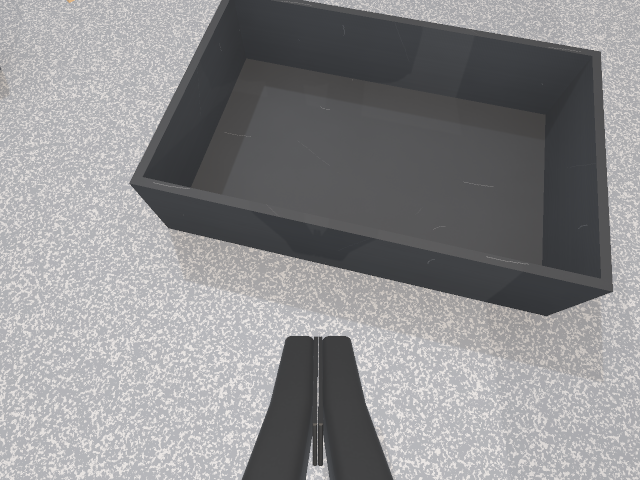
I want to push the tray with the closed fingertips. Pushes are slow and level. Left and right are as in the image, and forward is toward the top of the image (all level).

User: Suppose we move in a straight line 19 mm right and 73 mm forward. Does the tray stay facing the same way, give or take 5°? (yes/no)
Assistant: yes
